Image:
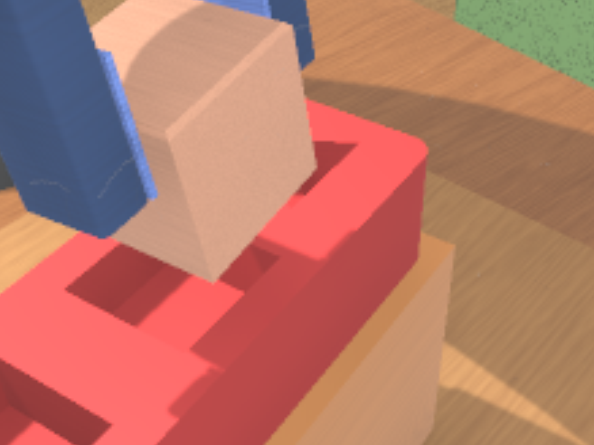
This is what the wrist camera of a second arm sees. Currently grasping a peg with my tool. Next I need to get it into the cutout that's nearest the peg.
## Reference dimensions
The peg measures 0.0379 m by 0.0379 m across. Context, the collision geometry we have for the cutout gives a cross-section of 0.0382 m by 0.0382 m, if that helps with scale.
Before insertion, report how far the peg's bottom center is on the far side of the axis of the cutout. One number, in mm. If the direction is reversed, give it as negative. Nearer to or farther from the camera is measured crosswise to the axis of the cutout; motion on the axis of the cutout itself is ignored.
-9
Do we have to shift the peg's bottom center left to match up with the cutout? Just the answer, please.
Yes
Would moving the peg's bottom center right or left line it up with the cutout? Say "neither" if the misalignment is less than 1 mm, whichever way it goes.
Left
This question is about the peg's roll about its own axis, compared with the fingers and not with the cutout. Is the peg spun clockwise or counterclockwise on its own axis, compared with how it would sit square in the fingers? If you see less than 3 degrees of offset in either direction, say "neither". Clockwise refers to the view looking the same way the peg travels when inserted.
neither
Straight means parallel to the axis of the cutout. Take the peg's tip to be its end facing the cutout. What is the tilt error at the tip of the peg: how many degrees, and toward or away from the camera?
3.1° away from the camera
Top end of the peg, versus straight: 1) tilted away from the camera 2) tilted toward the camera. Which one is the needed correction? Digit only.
1
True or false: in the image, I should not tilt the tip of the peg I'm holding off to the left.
False
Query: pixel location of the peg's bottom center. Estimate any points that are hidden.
(199, 199)
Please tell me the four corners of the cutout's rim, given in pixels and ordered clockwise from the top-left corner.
(62, 289), (164, 205), (280, 257), (184, 353)
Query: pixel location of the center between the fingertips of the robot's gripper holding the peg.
(181, 128)
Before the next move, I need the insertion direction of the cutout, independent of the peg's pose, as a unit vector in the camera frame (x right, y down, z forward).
[0.01, 0.74, 0.67]
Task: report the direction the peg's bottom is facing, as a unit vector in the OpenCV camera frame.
[0.12, 0.68, 0.72]
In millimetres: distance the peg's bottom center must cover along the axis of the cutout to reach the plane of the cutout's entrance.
29 mm
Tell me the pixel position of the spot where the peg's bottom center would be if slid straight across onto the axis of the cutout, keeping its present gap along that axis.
(159, 180)
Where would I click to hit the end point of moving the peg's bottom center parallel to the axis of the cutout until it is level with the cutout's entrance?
(211, 292)
